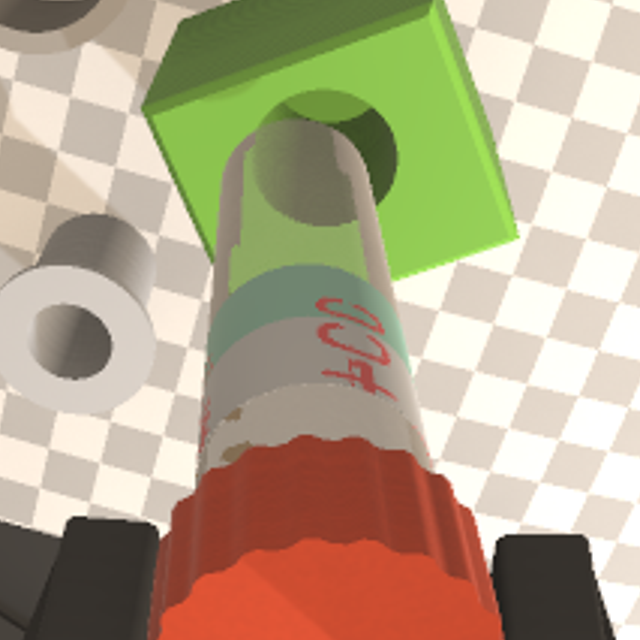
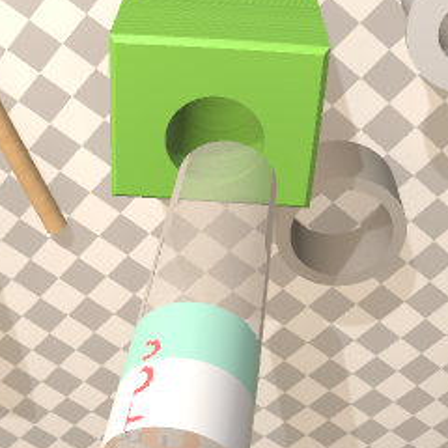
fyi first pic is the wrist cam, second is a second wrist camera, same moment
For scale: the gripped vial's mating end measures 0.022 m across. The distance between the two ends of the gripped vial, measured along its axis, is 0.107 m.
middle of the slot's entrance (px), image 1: (323, 159)
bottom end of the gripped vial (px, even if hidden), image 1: (295, 187)
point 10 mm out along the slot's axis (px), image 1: (322, 184)
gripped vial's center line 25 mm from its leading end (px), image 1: (299, 255)
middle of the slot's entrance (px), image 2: (214, 141)
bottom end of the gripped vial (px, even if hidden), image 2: (227, 182)
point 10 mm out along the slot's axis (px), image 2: (213, 163)
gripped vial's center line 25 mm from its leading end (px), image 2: (214, 250)
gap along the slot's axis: 14 mm
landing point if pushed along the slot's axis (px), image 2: (228, 151)
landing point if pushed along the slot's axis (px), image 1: (299, 153)

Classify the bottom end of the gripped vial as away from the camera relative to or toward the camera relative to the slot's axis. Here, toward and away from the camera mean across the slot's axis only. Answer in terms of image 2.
away

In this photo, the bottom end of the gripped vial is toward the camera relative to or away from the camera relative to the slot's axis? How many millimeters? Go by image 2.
2 mm away

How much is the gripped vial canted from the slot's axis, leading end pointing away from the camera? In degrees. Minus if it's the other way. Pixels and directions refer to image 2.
-1

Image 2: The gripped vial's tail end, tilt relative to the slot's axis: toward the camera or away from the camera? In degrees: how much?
1 degree away

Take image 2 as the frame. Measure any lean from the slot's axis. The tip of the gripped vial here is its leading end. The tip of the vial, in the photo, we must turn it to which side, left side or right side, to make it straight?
left

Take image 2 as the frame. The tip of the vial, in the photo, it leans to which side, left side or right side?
right
